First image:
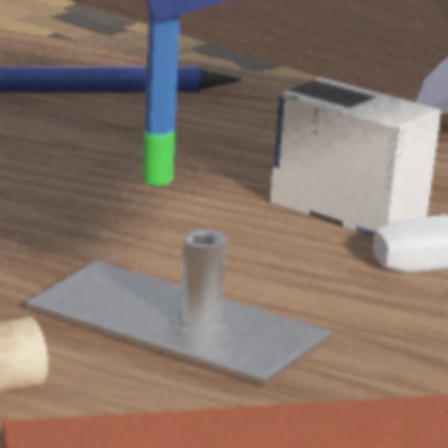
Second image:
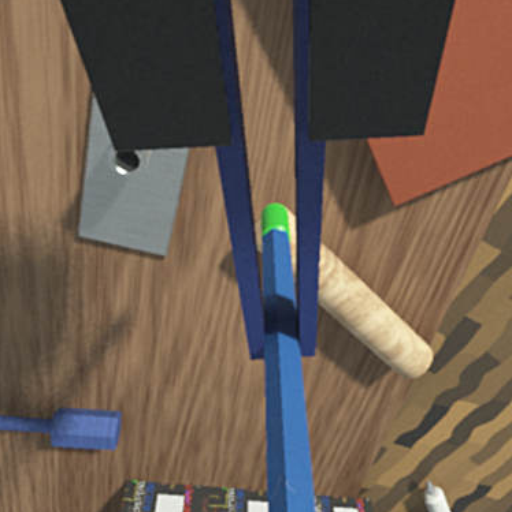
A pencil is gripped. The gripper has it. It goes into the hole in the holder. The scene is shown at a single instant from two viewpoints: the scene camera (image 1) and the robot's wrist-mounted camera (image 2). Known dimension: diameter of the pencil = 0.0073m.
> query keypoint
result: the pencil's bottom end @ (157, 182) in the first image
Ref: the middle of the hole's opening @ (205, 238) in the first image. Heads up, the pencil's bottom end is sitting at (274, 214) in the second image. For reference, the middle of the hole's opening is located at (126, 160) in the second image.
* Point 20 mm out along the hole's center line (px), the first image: (209, 169)
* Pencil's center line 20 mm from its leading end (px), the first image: (160, 104)
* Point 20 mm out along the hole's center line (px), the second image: (114, 189)
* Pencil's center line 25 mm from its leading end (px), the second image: (277, 266)
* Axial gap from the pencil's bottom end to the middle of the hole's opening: 33.9 mm
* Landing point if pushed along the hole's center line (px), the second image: (271, 162)
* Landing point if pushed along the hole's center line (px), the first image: (152, 305)
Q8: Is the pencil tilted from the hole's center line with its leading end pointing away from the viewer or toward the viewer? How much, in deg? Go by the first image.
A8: 0°
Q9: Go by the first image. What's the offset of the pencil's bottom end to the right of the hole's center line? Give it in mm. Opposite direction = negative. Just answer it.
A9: -13.2
